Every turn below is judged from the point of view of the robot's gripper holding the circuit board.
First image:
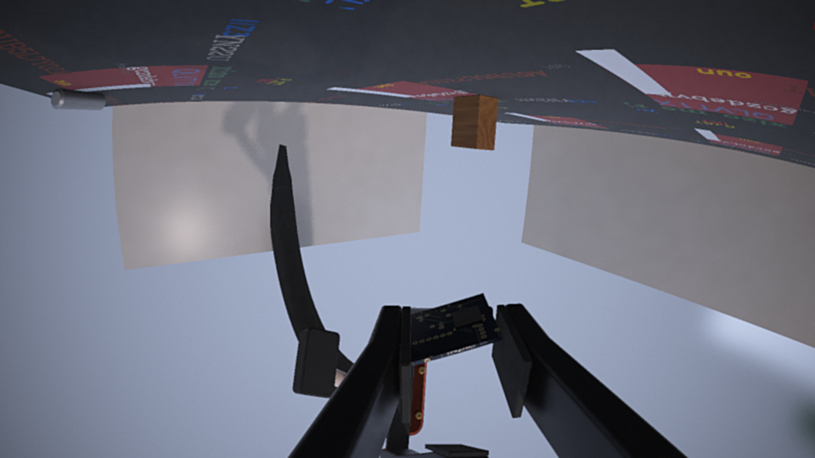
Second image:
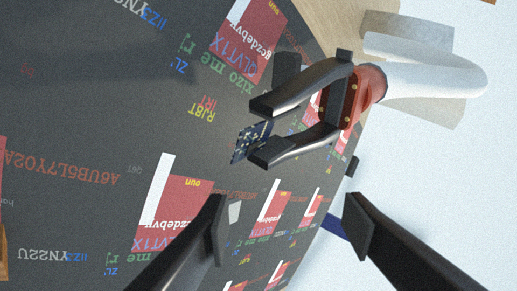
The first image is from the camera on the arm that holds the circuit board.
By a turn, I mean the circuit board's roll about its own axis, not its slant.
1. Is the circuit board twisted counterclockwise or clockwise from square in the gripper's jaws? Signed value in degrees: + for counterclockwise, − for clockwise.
18
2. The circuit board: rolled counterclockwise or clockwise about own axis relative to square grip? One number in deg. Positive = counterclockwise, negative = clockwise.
18
